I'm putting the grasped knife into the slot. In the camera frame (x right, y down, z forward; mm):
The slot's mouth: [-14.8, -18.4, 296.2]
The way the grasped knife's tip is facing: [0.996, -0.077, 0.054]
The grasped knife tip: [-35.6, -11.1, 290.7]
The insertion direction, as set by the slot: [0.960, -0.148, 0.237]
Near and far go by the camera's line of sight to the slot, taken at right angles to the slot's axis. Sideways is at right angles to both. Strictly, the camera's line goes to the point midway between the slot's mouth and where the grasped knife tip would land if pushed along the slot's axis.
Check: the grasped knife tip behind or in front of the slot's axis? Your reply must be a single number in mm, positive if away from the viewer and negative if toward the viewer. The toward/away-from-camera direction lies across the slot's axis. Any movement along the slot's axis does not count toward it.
-0.5
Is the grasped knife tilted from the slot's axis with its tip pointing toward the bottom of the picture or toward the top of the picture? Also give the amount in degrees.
Down, 3.6°
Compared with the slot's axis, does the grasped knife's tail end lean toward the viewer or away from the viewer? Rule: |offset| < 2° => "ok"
Away
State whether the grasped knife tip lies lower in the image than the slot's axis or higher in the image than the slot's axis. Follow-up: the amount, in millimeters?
Lower, 4.0 mm
